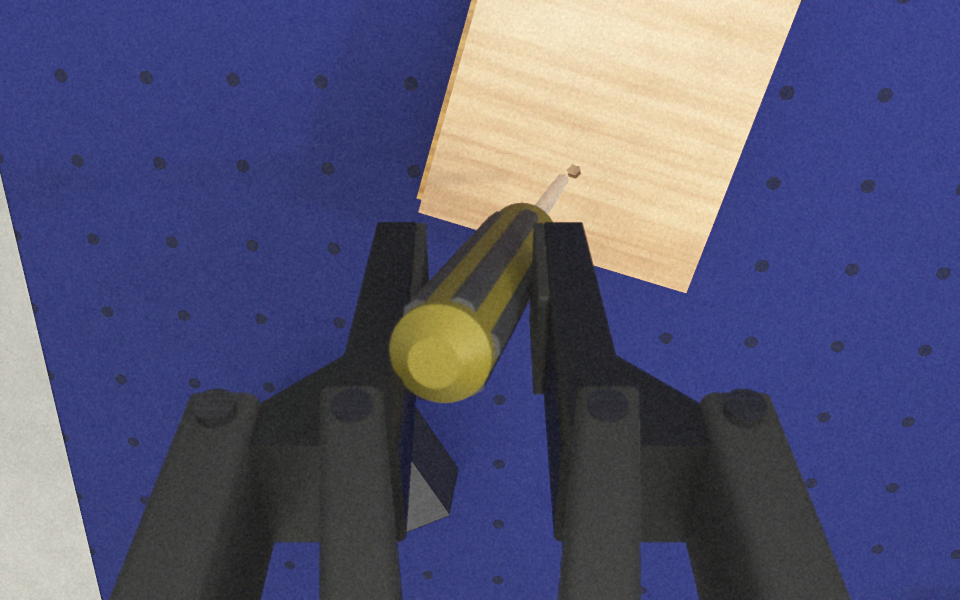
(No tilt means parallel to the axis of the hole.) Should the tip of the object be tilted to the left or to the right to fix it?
The tip should be tilted to the left.

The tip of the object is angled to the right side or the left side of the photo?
It is angled to the right side.

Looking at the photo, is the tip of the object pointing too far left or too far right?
It's pointing too far right.

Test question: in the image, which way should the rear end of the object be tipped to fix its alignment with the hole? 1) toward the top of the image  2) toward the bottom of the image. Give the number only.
2

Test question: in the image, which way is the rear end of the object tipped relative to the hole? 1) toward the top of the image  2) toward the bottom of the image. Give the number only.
1

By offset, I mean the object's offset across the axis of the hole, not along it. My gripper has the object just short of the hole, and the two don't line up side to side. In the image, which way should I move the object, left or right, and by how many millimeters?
Right, 3 mm

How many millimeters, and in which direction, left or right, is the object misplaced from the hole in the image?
3 mm, left

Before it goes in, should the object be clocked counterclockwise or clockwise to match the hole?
clockwise

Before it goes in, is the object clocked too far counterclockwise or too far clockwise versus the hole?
counterclockwise

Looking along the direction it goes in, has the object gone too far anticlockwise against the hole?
Yes
